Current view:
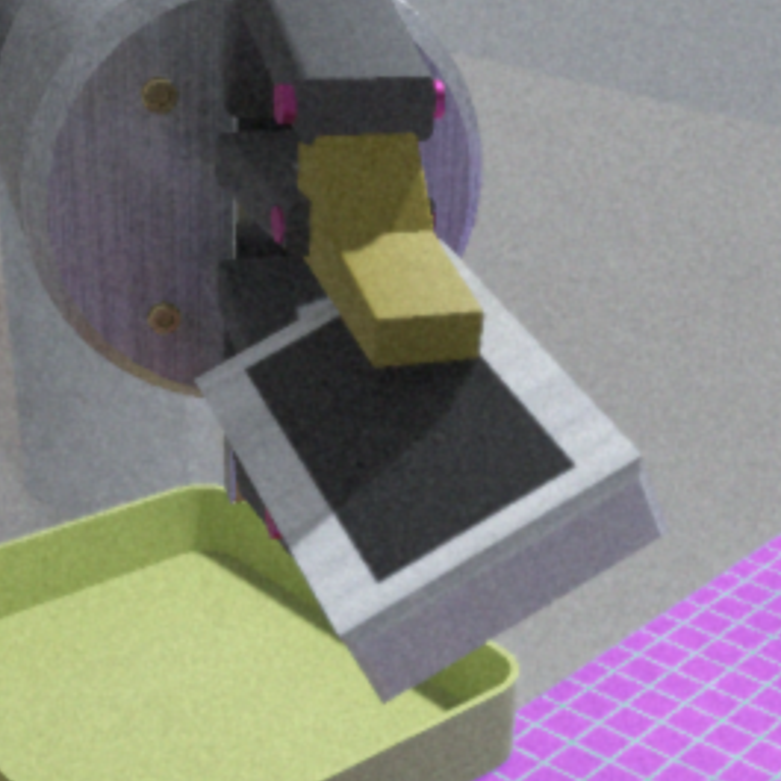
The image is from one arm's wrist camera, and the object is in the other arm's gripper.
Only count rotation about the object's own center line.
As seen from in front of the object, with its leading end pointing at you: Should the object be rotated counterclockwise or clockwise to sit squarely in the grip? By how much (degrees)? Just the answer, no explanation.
Clockwise, 27°

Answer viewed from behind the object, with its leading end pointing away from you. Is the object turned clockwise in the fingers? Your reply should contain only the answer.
Yes

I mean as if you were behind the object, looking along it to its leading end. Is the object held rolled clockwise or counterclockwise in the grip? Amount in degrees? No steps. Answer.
Clockwise, 27°

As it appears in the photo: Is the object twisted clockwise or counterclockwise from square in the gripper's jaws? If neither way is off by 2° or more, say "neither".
Counterclockwise
